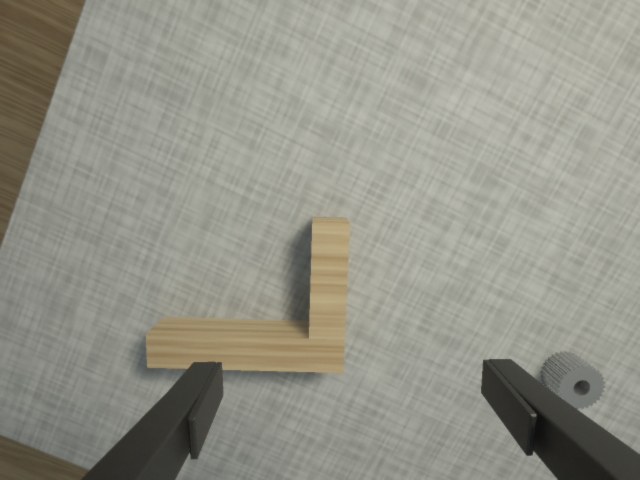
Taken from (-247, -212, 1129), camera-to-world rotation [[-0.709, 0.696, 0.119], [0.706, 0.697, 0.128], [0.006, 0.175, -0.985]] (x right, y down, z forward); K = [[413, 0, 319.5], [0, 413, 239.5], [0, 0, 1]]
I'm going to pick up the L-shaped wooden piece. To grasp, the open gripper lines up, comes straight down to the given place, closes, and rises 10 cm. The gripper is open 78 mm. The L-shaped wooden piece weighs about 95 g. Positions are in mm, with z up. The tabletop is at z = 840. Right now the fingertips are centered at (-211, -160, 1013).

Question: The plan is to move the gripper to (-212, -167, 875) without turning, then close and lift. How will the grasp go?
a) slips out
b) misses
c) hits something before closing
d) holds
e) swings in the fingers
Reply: b

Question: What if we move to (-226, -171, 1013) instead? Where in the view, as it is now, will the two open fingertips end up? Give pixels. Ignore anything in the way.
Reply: (230, 319) and (495, 317)

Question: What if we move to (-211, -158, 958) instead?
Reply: (255, 316) and (434, 314)
